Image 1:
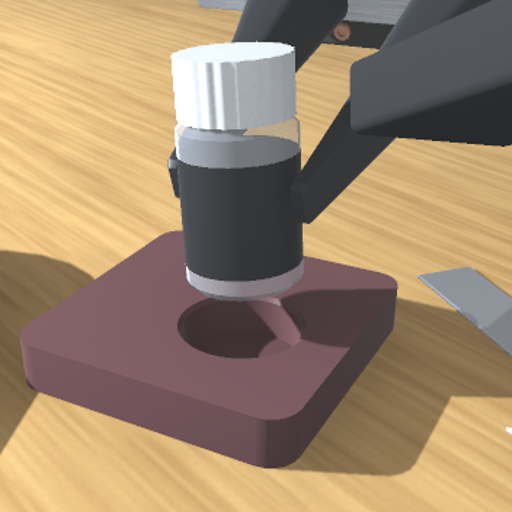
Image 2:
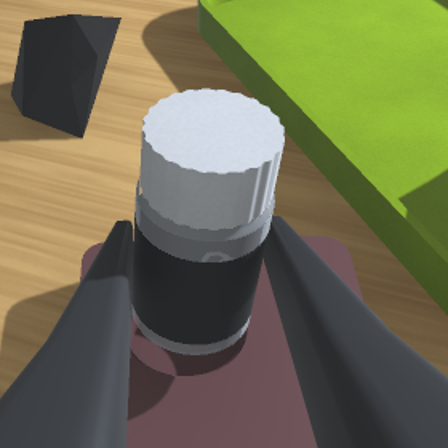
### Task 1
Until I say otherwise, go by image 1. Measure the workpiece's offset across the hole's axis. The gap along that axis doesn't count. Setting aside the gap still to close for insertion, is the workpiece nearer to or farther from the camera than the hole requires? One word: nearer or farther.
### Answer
farther

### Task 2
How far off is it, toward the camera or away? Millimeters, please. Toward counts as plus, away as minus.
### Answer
-3.7 mm

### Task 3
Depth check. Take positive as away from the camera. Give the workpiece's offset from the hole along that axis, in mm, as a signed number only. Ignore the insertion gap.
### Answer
+3.7

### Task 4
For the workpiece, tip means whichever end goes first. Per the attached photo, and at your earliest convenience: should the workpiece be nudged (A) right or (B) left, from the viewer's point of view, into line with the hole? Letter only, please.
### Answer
B

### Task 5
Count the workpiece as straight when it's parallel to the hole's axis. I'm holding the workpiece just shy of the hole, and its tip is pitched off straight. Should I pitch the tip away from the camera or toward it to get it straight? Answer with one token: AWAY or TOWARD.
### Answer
AWAY

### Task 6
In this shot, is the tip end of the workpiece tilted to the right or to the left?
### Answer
It's tilted to the right.
